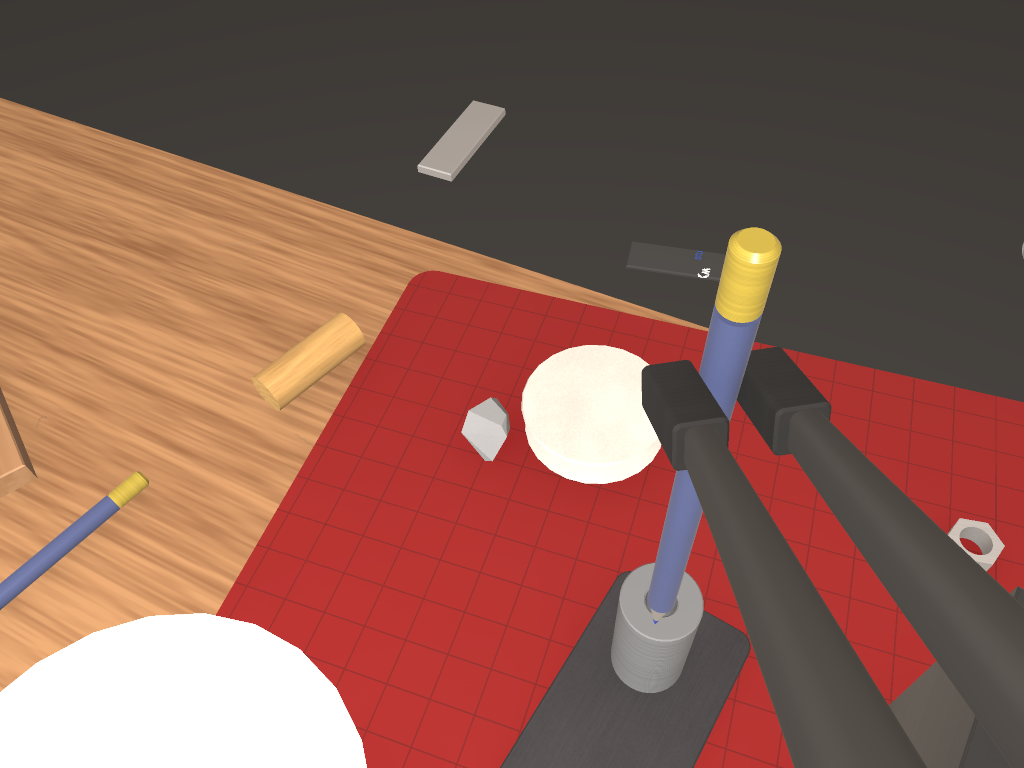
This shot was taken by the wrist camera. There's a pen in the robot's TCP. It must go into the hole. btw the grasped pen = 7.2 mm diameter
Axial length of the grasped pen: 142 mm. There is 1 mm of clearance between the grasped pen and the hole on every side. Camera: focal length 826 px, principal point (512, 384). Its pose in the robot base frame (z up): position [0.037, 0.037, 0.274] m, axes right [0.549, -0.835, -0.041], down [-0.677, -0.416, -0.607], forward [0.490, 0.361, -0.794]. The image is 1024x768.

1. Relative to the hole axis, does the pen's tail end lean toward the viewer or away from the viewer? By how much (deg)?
0°
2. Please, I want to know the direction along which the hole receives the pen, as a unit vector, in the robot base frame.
[0.00, 0.00, -1.00]
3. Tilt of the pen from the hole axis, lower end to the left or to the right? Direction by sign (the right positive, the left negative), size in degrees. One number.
0
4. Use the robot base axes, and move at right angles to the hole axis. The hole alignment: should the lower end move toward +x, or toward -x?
+x
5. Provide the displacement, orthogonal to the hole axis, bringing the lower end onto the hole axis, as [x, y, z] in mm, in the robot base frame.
[7.9, 1.8, 0.0]
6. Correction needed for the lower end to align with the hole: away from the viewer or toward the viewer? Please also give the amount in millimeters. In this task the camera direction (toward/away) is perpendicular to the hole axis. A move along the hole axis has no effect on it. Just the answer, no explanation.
away, 8.1 mm
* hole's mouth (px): (661, 600)
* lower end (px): (655, 622)
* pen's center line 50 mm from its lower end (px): (676, 540)
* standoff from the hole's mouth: 2.7 mm
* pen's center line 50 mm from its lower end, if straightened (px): (676, 539)
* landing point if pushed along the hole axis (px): (654, 626)
